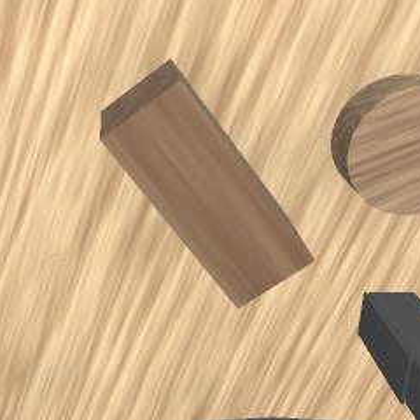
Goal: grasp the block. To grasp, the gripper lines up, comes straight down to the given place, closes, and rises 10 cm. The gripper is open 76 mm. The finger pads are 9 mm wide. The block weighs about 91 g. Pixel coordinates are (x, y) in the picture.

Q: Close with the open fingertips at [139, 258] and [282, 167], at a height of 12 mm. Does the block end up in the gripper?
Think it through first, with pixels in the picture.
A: Way in: clear.
The fingers overlap it by 30 mm from their tips.
Width at the pads: 38 mm
Once gripped, the pads press on it head-on.
Weight: about 91 g
Center of mass: [204, 183], 18 mm horizontally from the middle of where it's gripped
The pads can hold that.
Answer: Yes
